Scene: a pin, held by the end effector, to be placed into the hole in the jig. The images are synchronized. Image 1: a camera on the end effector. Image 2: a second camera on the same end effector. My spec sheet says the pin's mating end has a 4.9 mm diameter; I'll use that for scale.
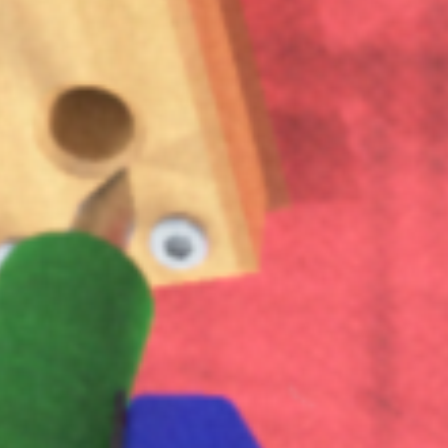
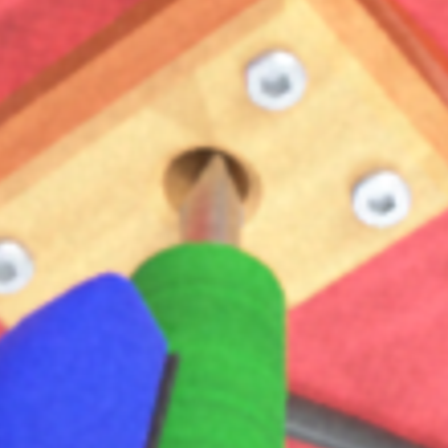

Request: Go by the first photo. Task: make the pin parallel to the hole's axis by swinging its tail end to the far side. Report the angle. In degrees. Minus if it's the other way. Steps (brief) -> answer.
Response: If it were straight, the pin would be seen about 33° from end-on
It's seen about 33° from end-on
Its tail end leans 33 - 33 = 0°
Answer: 0
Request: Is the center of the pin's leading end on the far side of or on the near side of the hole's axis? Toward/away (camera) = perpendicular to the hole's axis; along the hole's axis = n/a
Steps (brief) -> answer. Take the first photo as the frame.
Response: The first photo: tip at (125, 170), hole at (88, 130)
The second photo: tip at (217, 158), hole at (205, 191)
Let g be the gap along the axis, d the offset away from the first photo's camera, and s the offset to the right in the first photo
s ≈ 3.8 mm
In the first photo it looks 2.2 mm out along the axis: 0.53 g + 0.85 d - 0.02 s = 2.2
In the second photo it looks -2.7 mm out along the axis: 0.54 g - 0.23 d - 0.81 s = -2.7
Solving: g = 1.5 mm, d = 1.8 mm
Answer: far side
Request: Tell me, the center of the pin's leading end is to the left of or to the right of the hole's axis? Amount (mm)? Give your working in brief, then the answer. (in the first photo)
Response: Tip at (125, 170), hole at (88, 130)
Gap along the axis ≈ 1.4 mm
Pushed straight in, it lands at (127, 161)
Its miss has a component of 45.8 px right
Scale that way ≈ 12.1 px/mm
Offset = 45.8 / 12.1 = 3.8 mm
Answer: right, 3.8 mm
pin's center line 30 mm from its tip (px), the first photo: (31, 407)
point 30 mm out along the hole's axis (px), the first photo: (12, 367)
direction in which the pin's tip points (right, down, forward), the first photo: [0.15, -0.38, 0.91]
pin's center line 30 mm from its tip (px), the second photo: (193, 429)
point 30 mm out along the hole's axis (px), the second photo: (176, 441)
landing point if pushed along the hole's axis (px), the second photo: (218, 150)
